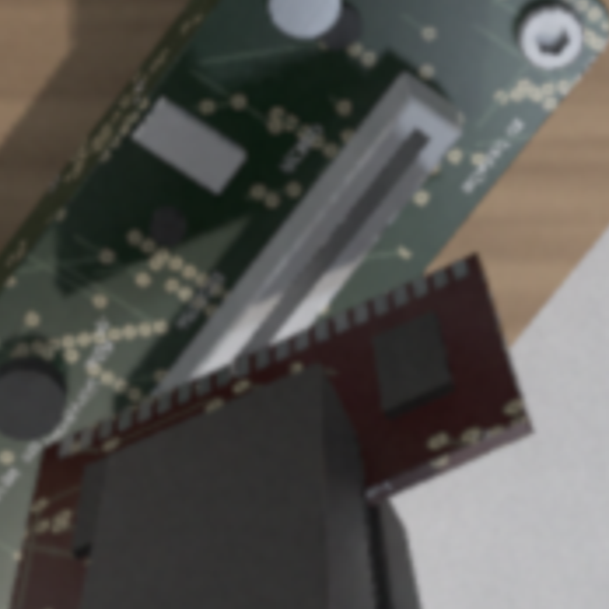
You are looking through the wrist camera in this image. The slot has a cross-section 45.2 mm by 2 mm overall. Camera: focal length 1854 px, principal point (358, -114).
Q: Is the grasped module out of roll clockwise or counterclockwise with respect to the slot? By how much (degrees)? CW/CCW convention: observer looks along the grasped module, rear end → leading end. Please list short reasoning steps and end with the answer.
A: Across its leading end, its midline runs from (49, 451) to (476, 258)
Matched to the slot, that would run from (126, 531) to (403, 173)
So it's rolled about 29° clockwise
Answer: Clockwise, 29°

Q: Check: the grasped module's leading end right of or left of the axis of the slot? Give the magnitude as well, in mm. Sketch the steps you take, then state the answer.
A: Leading end at (262, 355), slot at (281, 312)
Gap along the axis ≈ 4.3 mm
Pushed straight in, it lands at (261, 333)
Its miss has a component of 21.2 px left
Scale that way ≈ 10.46 px/mm
Offset = 21.2 / 10.46 = 2.0 mm
Answer: Left, 2.0 mm

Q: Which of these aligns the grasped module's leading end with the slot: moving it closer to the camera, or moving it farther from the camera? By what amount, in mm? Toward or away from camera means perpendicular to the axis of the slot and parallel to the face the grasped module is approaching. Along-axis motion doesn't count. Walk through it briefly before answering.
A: Leading end at (262, 355), slot at (281, 312)
Gap along the axis ≈ 4.3 mm
Pushed straight in, it lands at (261, 333)
Its miss has a component of 18.8 px farther from the camera
Scale that way ≈ 9.47 px/mm
Offset = 18.8 / 9.47 = 2.0 mm
Answer: Closer, 2.0 mm

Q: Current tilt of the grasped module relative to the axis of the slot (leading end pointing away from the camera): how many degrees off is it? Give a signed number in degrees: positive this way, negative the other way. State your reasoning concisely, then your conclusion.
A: If it were straight, the grasped module would be seen about 29° from end-on
It's seen about 26° from end-on
Its rear end leans 29 - 26 = 3° closer to the camera, so its leading end points farther from the camera
Answer: 3
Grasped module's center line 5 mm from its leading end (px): (262, 380)
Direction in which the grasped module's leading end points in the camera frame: [-0.06, -0.21, 0.98]
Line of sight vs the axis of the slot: 28°
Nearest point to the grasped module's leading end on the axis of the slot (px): (283, 334)
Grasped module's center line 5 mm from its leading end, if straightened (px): (263, 382)
